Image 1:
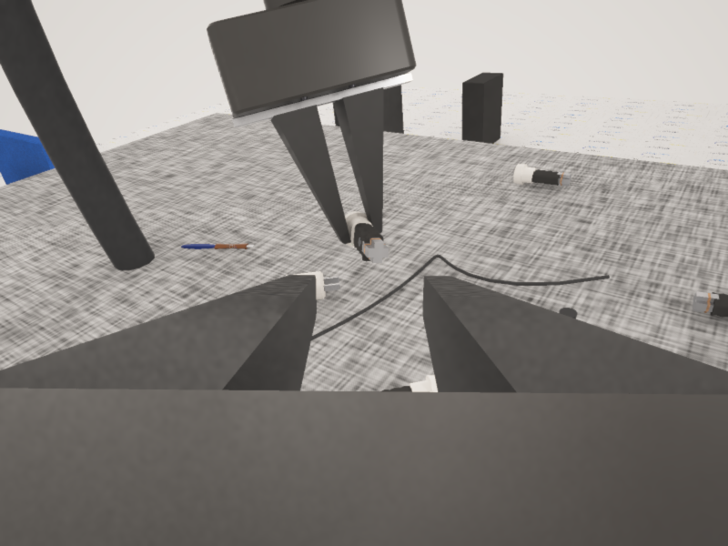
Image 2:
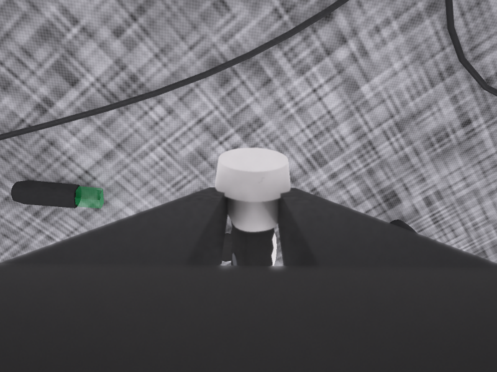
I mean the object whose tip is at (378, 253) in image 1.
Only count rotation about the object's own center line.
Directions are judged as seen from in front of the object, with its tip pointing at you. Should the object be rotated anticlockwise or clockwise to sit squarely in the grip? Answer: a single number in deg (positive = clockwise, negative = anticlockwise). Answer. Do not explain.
-18

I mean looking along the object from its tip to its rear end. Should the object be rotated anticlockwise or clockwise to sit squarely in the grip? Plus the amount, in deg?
18 degrees anticlockwise
